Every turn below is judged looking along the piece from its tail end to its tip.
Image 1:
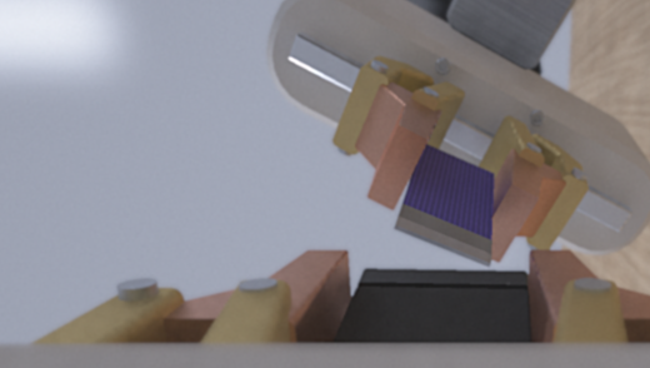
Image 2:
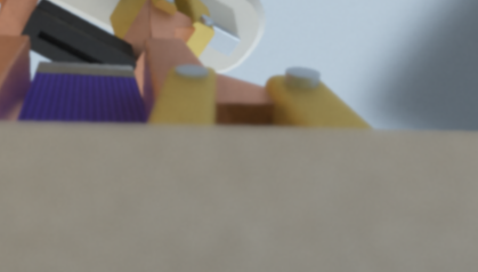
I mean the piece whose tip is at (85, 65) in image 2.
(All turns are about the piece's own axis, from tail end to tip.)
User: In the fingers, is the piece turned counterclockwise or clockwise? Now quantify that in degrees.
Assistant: Clockwise, 3°
